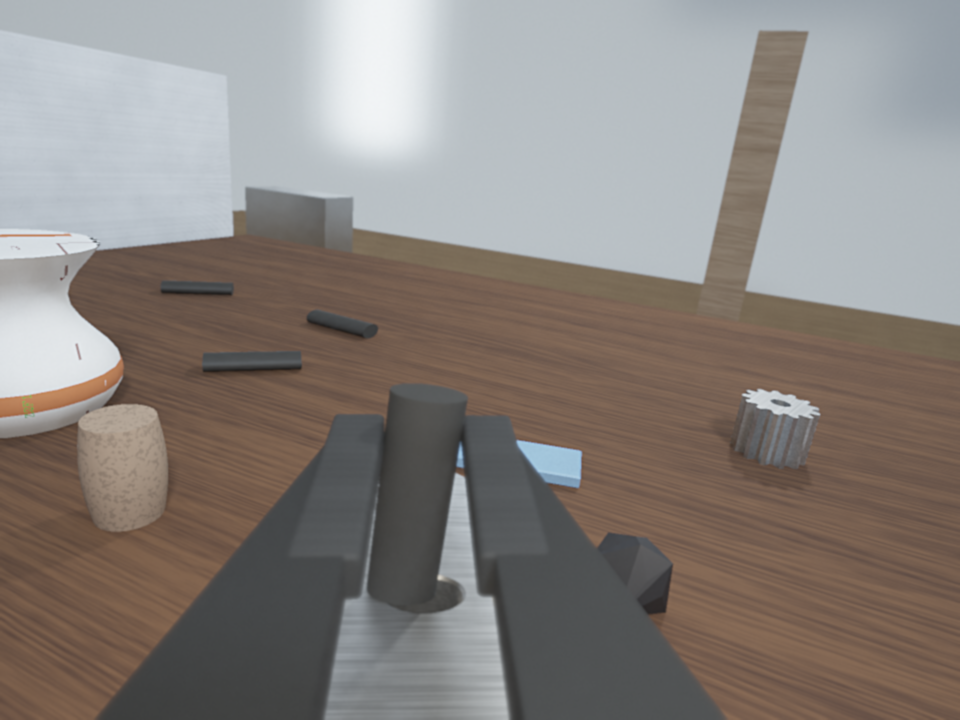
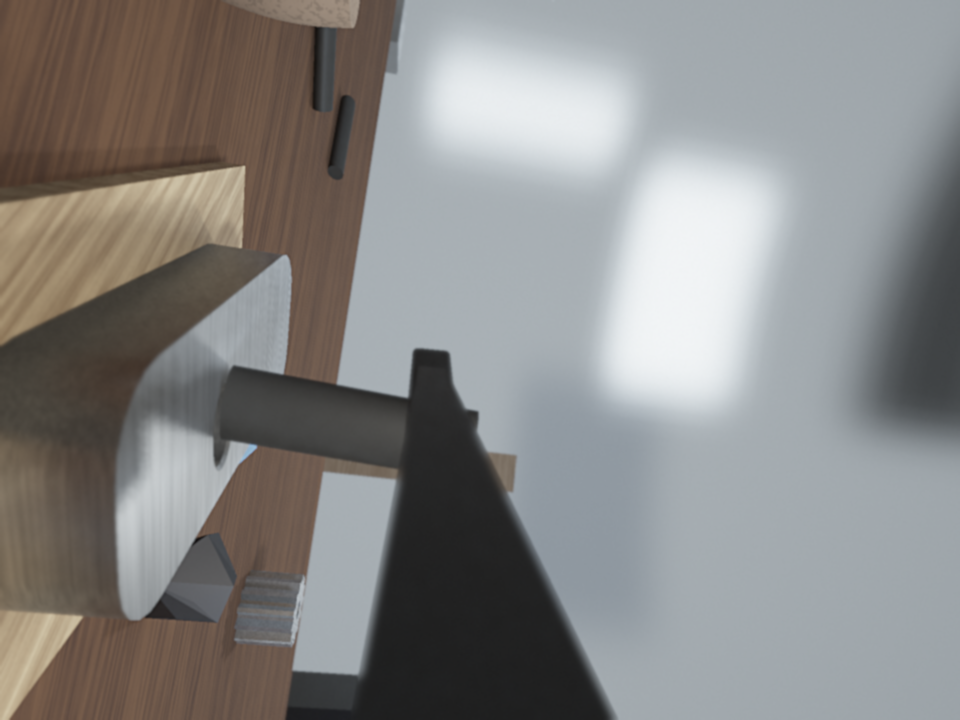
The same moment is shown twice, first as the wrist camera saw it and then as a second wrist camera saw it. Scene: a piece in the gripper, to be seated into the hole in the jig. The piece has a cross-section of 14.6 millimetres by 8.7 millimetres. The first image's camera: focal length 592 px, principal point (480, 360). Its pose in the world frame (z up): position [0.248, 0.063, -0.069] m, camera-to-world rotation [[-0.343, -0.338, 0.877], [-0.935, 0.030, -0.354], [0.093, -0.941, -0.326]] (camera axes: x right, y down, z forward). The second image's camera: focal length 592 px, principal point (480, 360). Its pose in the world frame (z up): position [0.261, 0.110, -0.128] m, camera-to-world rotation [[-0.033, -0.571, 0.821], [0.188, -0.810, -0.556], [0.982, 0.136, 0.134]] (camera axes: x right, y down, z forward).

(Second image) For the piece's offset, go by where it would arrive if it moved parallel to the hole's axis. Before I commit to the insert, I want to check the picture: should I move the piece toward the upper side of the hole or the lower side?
Move it toward the lower side in the picture.
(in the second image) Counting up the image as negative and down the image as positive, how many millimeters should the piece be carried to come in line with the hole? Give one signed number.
+4 mm
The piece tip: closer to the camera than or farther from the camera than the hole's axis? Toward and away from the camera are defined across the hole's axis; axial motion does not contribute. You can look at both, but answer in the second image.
closer
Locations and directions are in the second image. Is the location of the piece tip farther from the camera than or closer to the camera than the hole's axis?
closer
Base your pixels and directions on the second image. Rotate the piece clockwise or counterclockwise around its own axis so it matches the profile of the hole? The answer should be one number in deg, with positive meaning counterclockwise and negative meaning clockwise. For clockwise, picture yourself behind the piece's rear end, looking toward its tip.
1
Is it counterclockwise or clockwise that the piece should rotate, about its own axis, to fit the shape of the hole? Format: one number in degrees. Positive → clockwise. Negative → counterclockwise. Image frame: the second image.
-1
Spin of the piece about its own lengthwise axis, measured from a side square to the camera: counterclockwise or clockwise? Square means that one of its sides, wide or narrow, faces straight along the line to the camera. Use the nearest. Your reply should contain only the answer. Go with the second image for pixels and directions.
counterclockwise
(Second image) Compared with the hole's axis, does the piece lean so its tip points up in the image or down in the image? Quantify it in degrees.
up, 3°
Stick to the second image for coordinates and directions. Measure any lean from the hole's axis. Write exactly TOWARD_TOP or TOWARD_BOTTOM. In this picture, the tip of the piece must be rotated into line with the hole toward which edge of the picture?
TOWARD_BOTTOM
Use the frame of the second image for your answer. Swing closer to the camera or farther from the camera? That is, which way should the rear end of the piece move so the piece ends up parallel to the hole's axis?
closer
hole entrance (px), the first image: (423, 592)
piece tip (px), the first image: (401, 590)
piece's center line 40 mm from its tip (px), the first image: (425, 418)
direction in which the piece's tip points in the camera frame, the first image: [-0.16, 0.94, 0.32]
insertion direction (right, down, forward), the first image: [-0.09, 0.94, 0.33]
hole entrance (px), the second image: (223, 425)
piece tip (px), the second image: (228, 402)
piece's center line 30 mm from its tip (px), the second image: (391, 431)
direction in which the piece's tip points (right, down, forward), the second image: [-0.97, -0.20, -0.15]
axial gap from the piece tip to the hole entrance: 1 mm
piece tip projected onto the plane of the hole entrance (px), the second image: (224, 402)
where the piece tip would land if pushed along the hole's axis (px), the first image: (401, 592)
